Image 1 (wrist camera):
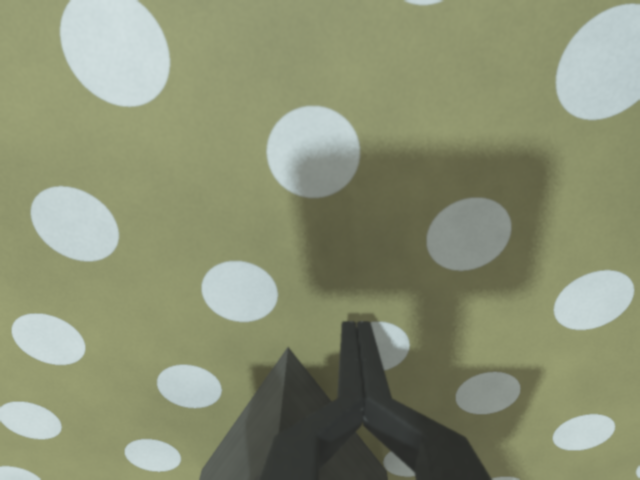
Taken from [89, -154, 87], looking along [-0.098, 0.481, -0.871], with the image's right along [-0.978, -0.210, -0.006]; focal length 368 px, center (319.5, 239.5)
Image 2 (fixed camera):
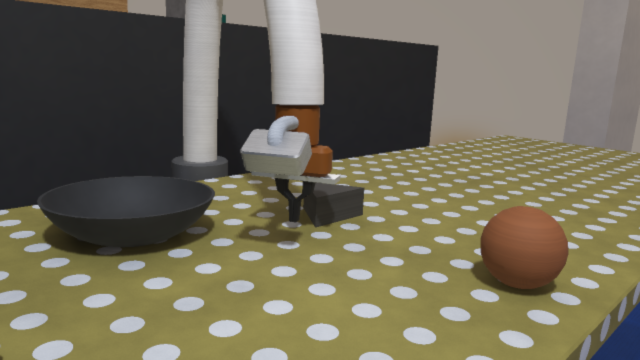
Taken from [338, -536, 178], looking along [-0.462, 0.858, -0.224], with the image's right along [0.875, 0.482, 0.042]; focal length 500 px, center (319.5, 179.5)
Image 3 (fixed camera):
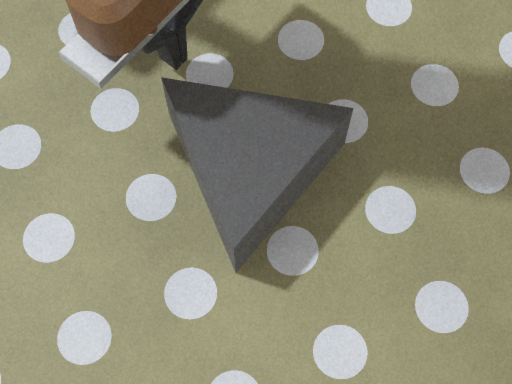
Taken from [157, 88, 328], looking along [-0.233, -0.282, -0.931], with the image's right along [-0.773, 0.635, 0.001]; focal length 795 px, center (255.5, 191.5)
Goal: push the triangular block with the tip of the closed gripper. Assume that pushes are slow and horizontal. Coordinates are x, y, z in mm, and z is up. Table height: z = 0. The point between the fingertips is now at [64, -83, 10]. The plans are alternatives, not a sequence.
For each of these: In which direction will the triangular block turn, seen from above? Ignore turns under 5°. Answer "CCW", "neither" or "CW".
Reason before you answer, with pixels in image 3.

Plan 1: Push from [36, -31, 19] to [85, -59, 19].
Center of mass: [249, 159]
Path: [293, 91] to [166, 110]
Looking along the push, its line passes 28 mm right of the center of mass.
Pushing on the right turns it counterclockwise.
Answer: CCW

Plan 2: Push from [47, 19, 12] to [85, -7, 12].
Center of mass: [249, 159]
Path: [351, 193] to [243, 202]
Looking along the push, its line passes 17 mm left of the center of mass.
Pushing on the left turns it clockwise.
Answer: CW
